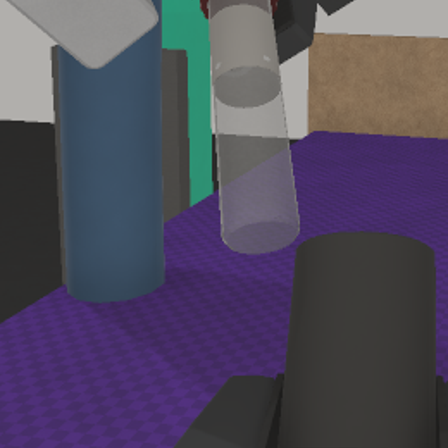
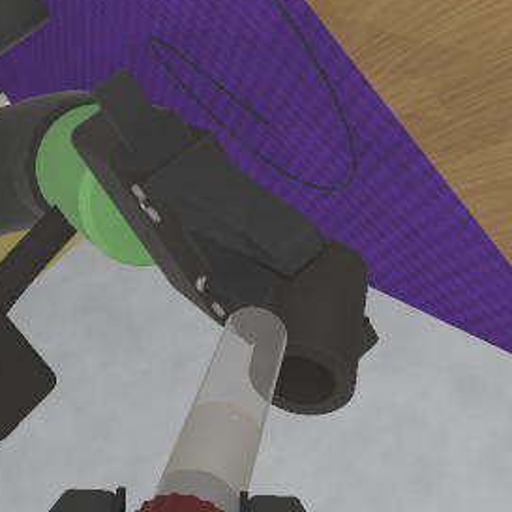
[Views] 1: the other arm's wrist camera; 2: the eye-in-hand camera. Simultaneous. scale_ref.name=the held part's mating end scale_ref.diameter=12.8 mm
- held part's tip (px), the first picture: (262,238)
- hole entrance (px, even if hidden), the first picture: (366,252)
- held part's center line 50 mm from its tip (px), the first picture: (240,18)
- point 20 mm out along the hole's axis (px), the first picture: (370,142)
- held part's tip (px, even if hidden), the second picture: (256,332)
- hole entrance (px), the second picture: (300,381)
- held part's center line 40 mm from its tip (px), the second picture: (210,469)
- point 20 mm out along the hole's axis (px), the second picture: (285,461)
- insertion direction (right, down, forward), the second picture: [0.19, -0.59, 0.79]
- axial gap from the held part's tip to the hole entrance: 1.6 mm
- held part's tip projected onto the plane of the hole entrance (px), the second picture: (258,326)
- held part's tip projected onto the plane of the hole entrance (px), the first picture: (260,247)
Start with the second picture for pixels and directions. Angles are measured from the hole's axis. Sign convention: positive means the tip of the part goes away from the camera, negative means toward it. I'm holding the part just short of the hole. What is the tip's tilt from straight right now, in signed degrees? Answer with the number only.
15
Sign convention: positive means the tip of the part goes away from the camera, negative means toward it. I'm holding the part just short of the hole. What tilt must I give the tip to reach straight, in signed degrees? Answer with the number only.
-15
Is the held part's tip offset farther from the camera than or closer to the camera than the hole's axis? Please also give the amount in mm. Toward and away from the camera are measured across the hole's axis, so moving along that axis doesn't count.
closer, 13.1 mm
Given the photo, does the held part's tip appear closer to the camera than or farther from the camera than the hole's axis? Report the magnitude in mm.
closer, 13.1 mm
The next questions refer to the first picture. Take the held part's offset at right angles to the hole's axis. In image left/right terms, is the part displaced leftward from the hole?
Yes
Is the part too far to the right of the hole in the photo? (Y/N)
N
